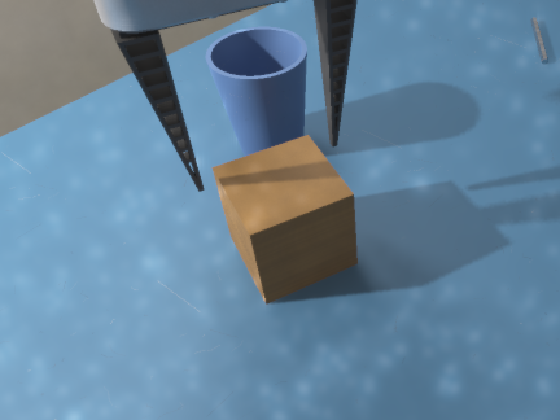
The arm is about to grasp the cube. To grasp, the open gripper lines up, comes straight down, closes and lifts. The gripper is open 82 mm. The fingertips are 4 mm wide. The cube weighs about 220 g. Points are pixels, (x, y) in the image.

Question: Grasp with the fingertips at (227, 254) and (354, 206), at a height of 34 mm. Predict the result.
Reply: It's held firmly, and lifts cleanly.
